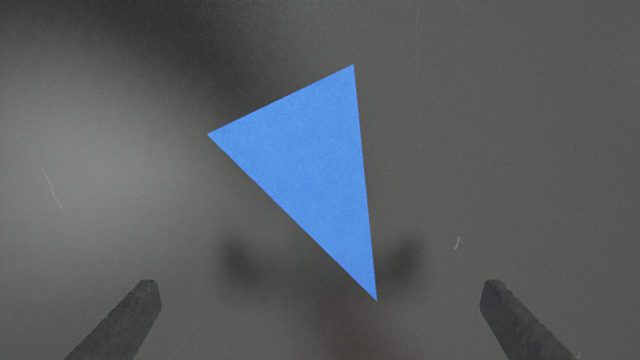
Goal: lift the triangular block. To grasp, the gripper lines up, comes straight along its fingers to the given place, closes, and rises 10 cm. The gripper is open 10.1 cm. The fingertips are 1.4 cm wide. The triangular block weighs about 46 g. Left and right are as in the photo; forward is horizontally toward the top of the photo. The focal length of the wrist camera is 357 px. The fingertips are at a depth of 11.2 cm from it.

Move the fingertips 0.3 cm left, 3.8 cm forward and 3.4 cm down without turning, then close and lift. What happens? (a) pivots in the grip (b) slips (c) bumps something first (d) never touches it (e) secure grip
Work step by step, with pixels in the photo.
Open fingertips: (190, 176) and (436, 176)
Their height above the table: 1.0 cm
Way in: clear.
The fingers overlap it by 1.2 cm from their tips.
Width at the pads: 4.6 cm
Once gripped, the pads press on it about 20° from head-on.
Weight: about 46 g
Center of mass: (312, 167)
The pads can hold that.
Answer: e

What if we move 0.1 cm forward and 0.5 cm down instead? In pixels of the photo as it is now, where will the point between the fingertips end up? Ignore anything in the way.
(320, 285)

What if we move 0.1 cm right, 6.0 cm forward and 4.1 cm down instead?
(323, 124)
